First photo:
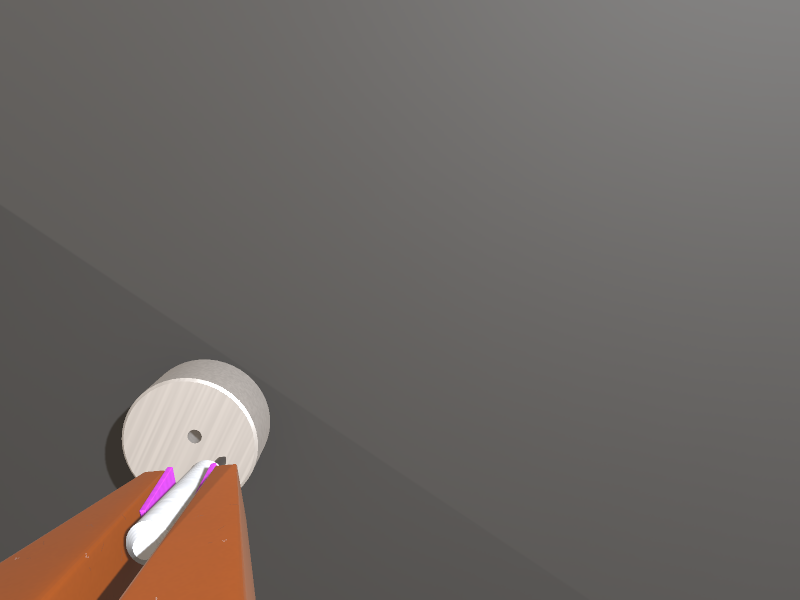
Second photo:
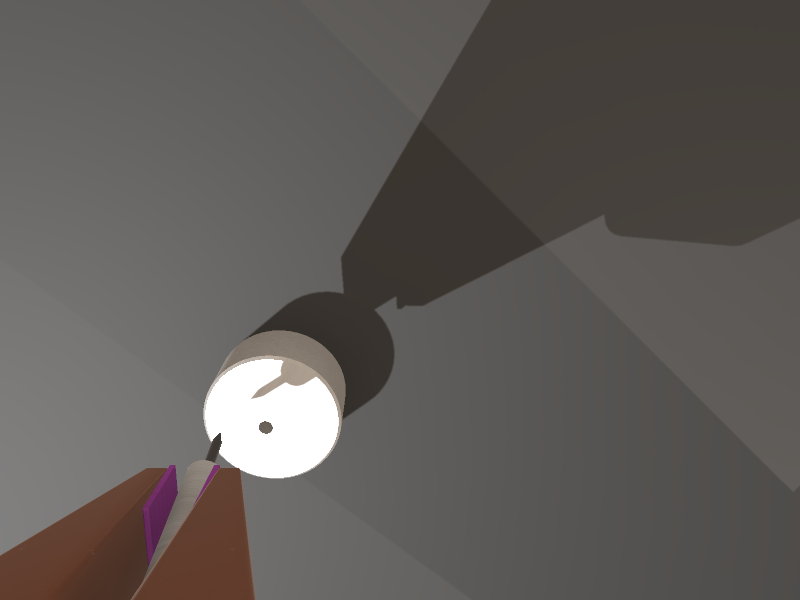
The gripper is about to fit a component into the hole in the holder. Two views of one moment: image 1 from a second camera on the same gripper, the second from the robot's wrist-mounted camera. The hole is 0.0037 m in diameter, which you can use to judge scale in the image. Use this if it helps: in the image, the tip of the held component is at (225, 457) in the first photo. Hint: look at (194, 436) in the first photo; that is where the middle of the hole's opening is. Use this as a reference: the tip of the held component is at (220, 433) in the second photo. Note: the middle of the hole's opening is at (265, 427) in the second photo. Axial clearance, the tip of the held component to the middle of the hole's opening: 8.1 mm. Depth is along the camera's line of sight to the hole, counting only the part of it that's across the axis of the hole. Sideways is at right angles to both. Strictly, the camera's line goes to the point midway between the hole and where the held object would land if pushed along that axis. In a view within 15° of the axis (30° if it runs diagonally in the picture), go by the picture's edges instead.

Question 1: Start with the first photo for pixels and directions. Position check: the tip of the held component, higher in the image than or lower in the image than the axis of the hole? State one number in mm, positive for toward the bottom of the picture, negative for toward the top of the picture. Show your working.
Tip at (225, 457), hole at (194, 436)
Gap along the axis ≈ 8.1 mm
Pushed straight in, it lands at (232, 444)
Its miss has a component of 7.6 px toward the bottom of the picture
Scale that way ≈ 3.7 px/mm
Offset = 7.6 / 3.7 = 2.1 mm
=> 2.1
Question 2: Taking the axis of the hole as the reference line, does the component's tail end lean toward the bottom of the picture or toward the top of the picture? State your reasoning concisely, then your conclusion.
Tip at (225, 457)
50 mm back along its center line: (148, 544)
If it were straight, that would be at (154, 575)
The difference has a component of 30.2 px toward the top of the picture
At about 5.28 px/mm, that's 30.2 / 5.28 = 5.7 mm
Its tail end leans asin(5.7 / 50) = 7° that way, so its tip points toward the bottom of the picture
=> Up
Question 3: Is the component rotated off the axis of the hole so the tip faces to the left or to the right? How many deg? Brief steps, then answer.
Tip at (225, 457)
50 mm back along its center line: (148, 544)
If it were straight, that would be at (154, 575)
The difference has a component of 4.7 px to the left
At about 5.76 px/mm, that's 4.7 / 5.76 = 0.8 mm
Its tail end leans asin(0.8 / 50) = 1° that way, so its tip points to the right
=> Right, 1°
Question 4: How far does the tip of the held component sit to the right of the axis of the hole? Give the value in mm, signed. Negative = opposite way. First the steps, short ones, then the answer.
Tip at (225, 457), hole at (194, 436)
Gap along the axis ≈ 8.1 mm
Pushed straight in, it lands at (232, 444)
Its miss has a component of 37.9 px to the right
Scale that way ≈ 3.91 px/mm
Offset = 37.9 / 3.91 = 9.7 mm
=> 9.7
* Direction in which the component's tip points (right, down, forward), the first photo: [0.03, -0.08, 1.00]
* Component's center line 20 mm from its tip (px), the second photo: (200, 489)
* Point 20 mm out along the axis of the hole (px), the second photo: (250, 471)
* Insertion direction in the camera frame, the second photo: [0.00, -0.32, 0.95]
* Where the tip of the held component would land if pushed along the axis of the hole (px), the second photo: (227, 417)
